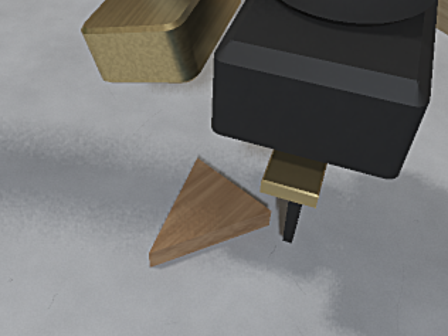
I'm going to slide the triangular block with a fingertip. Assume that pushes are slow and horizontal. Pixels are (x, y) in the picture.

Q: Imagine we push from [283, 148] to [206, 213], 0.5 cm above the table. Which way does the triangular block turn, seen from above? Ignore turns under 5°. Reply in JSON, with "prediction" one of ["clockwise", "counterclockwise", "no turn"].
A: {"prediction": "no turn"}
